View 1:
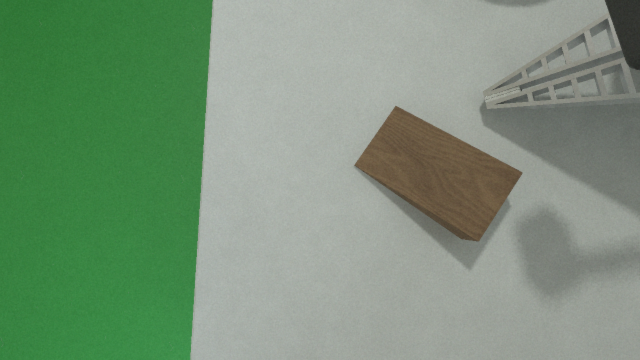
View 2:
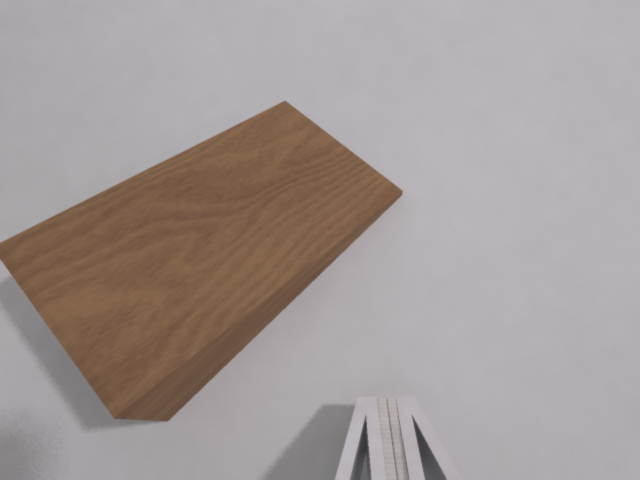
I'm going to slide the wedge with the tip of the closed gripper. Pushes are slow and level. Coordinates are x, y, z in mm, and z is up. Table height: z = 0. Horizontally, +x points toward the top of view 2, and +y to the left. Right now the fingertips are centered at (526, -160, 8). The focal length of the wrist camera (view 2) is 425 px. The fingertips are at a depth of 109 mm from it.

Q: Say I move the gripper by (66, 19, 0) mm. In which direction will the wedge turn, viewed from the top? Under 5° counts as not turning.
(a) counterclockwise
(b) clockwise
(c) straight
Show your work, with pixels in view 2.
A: The push goes from (385, 415) to (313, 194).
In view 2, it goes mostly up.
The center of mass is at (194, 254). Projected to the push's height, it's at (196, 258).
The push's line passes right of the center of mass.
Pushing up, right of the center of mass, turns it counterclockwise.
Answer: a

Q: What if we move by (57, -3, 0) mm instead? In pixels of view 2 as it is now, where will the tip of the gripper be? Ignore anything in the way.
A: (382, 216)
